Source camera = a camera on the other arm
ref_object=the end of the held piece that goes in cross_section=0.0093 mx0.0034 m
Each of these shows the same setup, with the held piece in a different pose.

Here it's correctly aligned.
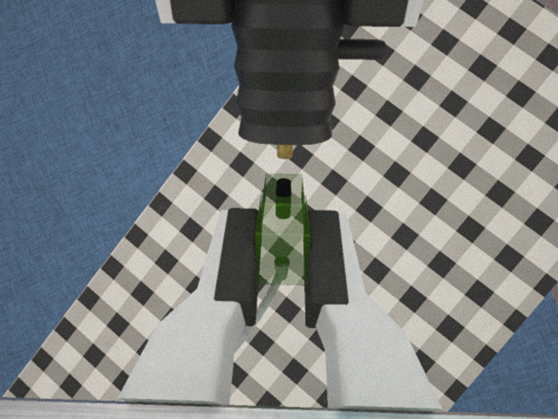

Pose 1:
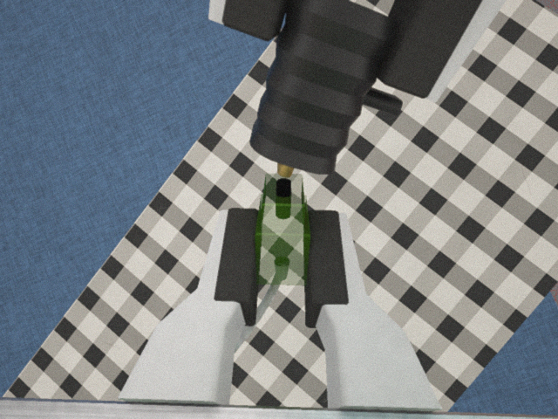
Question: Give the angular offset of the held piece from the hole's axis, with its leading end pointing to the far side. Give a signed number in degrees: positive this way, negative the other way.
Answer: 0
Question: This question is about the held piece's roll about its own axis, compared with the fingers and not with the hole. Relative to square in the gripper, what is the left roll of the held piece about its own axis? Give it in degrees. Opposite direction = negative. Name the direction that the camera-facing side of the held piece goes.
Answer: -4
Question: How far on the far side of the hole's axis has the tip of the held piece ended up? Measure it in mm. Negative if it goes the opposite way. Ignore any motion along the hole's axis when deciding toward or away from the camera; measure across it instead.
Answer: 0.0
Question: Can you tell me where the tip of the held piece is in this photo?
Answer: [283, 168]
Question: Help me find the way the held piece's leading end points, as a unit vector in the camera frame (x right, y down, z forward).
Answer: [-0.30, 0.79, 0.53]

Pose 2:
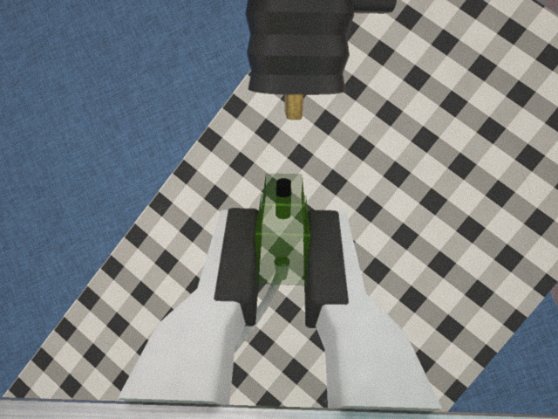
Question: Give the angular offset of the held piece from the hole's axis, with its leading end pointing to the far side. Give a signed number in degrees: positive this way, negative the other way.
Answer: -4
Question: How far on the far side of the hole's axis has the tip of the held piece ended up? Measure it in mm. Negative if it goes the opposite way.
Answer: 2.3
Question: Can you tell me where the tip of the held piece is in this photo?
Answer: [293, 115]
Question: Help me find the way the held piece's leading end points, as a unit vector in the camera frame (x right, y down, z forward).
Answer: [-0.01, 0.87, 0.49]

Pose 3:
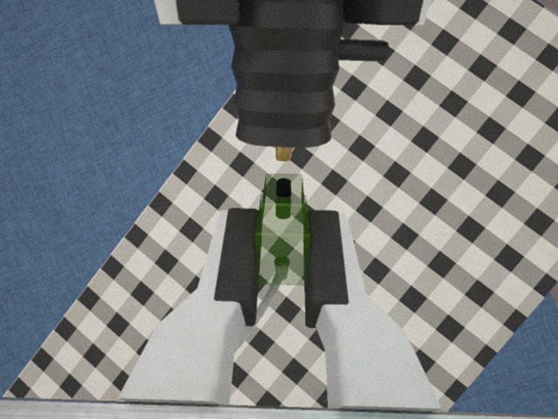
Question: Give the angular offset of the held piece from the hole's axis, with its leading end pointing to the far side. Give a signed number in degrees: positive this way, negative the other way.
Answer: 0
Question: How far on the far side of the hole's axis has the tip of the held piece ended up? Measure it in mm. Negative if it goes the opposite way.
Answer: -1.6
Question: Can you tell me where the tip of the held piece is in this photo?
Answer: [284, 153]
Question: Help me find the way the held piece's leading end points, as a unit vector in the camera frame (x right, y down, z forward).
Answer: [-0.02, 0.84, 0.55]

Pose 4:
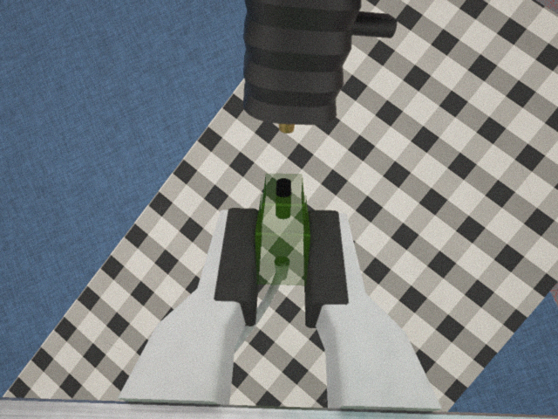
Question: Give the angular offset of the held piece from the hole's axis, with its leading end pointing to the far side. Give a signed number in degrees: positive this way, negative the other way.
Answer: 10
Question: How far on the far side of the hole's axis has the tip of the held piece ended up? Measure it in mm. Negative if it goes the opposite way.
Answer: 3.6
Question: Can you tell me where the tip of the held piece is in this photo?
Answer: [285, 123]
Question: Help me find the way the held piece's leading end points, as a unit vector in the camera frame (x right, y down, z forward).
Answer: [-0.08, 0.73, 0.68]

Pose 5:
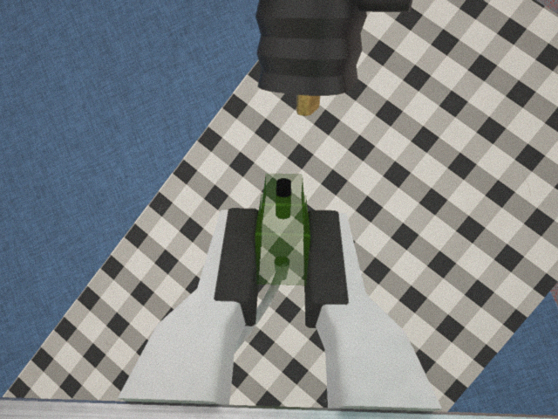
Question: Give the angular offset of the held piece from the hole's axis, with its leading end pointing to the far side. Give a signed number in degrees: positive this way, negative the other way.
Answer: 0
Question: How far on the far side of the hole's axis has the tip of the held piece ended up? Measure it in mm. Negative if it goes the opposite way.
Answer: 6.5
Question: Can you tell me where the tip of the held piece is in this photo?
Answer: [308, 110]
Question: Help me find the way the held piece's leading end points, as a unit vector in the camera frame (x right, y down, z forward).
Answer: [-0.01, 0.83, 0.55]

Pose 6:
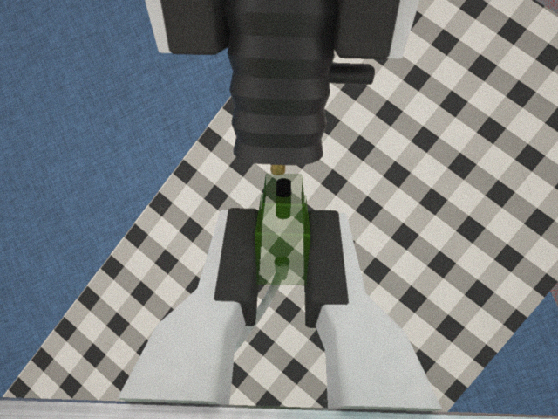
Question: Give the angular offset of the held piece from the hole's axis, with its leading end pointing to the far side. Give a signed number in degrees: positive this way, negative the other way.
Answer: 1
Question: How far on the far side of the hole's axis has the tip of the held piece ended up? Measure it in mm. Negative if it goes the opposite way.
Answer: 0.4
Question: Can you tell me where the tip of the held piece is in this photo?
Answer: [278, 166]
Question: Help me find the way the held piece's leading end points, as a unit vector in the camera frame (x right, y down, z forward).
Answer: [-0.03, 0.83, 0.56]
